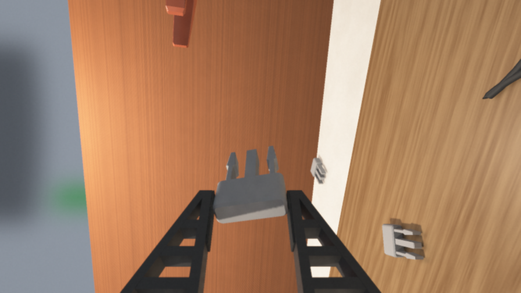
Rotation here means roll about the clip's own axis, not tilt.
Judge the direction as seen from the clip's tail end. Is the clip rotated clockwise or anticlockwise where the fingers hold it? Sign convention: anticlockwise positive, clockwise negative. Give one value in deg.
12
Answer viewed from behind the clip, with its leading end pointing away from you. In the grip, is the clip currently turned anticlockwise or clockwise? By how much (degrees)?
12° anticlockwise
